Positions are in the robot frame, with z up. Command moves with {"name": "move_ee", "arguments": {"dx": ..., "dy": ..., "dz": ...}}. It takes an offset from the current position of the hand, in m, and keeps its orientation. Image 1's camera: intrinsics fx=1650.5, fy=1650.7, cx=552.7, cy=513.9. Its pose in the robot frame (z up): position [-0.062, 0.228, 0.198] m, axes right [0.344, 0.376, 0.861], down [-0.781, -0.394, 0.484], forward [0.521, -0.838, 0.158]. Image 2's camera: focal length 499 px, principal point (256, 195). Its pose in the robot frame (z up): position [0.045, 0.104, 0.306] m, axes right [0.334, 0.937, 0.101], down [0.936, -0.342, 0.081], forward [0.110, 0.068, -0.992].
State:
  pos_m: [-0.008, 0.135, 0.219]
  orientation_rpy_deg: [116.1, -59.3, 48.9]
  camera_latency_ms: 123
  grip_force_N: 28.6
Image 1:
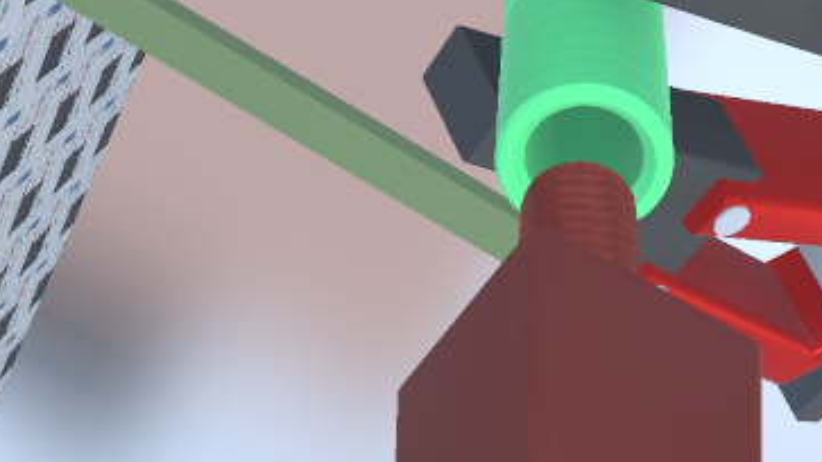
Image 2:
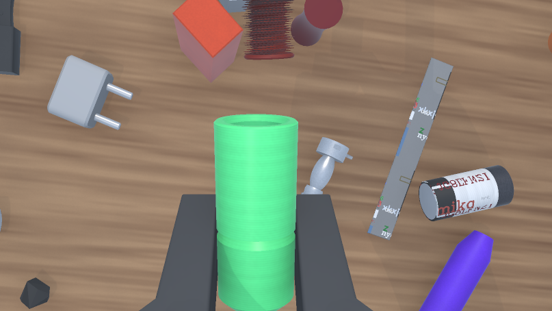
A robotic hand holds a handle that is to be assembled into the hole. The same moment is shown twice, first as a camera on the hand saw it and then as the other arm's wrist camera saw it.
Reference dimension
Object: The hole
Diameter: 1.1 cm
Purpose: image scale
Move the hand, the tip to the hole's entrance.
{"name": "move_ee", "arguments": {"dx": 0.010, "dy": -0.006, "dz": -0.001}}
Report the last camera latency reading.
123 ms
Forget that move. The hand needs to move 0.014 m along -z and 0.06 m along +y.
{"name": "move_ee", "arguments": {"dx": 0.000, "dy": 0.060, "dz": -0.014}}
